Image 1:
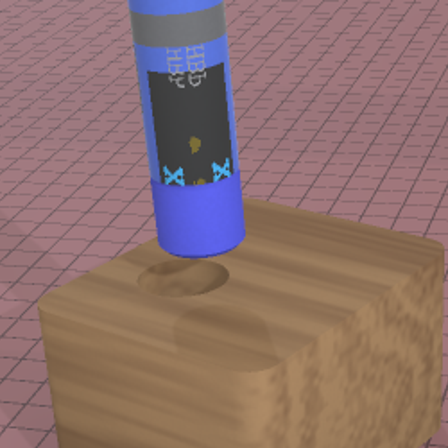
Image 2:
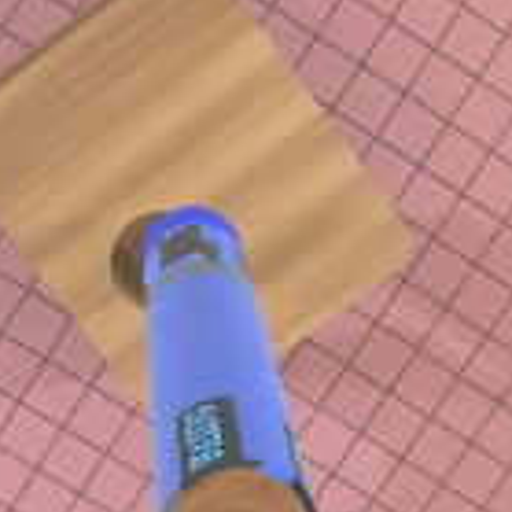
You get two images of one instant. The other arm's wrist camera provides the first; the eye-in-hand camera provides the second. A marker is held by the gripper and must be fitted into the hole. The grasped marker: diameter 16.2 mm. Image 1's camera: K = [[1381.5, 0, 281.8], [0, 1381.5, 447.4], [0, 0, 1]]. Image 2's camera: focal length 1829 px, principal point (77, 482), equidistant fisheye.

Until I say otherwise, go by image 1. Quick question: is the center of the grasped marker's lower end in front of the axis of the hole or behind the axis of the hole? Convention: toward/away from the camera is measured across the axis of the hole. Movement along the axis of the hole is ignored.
In front

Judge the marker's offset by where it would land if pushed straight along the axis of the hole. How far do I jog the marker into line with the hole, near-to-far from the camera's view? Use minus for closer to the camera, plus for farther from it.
+4 mm

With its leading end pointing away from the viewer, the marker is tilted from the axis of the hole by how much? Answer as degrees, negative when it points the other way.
0
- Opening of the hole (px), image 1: (183, 277)
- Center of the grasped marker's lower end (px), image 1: (202, 242)
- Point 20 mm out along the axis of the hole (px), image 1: (174, 177)
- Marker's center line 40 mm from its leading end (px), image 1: (178, 25)
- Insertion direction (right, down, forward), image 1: [0.04, 0.85, 0.52]
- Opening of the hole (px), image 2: (163, 262)
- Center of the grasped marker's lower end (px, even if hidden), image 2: (192, 253)
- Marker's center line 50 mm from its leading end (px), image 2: (207, 338)
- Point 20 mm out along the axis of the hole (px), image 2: (166, 289)
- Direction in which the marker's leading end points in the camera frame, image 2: [0.02, -0.35, 0.94]
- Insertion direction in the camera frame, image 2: [0.02, -0.33, 0.95]
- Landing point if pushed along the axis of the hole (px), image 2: (190, 243)
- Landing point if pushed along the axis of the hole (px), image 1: (205, 284)
